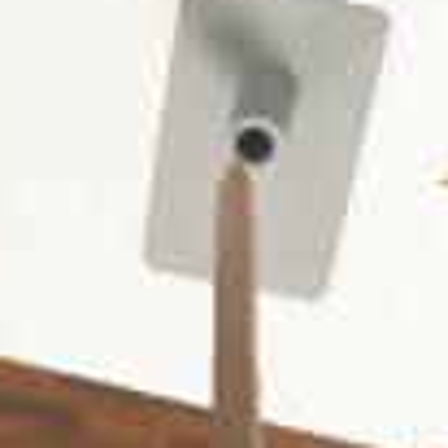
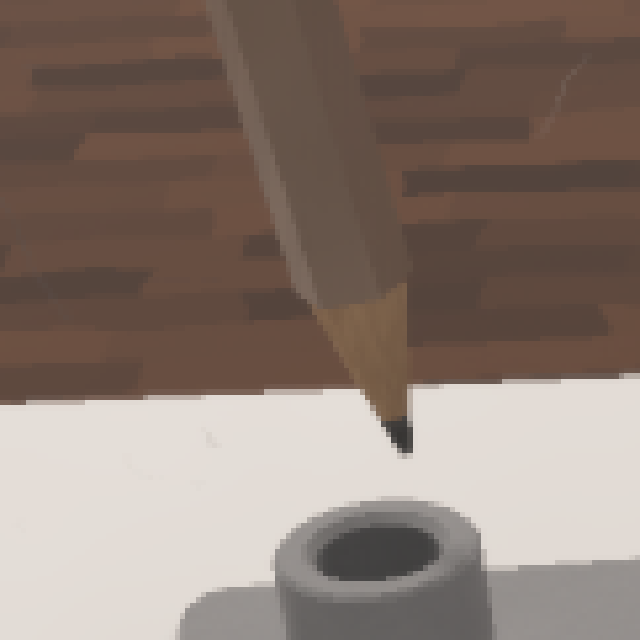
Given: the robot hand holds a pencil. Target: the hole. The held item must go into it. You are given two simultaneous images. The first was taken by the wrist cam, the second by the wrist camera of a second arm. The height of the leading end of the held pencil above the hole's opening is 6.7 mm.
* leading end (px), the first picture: [236, 158]
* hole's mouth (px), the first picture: [253, 146]
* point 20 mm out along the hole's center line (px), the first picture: [242, 185]
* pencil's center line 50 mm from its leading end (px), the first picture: [235, 273]
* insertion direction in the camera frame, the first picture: [0.00, -0.57, 0.82]
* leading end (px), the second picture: [406, 453]
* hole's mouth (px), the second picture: [376, 545]
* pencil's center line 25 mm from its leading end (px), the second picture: [306, 119]
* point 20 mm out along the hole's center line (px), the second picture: [334, 284]
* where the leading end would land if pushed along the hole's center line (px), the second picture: [419, 538]
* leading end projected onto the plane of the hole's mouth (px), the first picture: [240, 146]

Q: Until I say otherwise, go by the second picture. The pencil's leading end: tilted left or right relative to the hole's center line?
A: right

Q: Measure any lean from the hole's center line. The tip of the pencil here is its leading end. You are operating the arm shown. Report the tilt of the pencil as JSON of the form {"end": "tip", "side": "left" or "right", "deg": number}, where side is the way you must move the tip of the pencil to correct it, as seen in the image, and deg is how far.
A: {"end": "tip", "side": "left", "deg": 7}

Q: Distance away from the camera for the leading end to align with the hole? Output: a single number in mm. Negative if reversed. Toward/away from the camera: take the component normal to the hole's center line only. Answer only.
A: -0.3
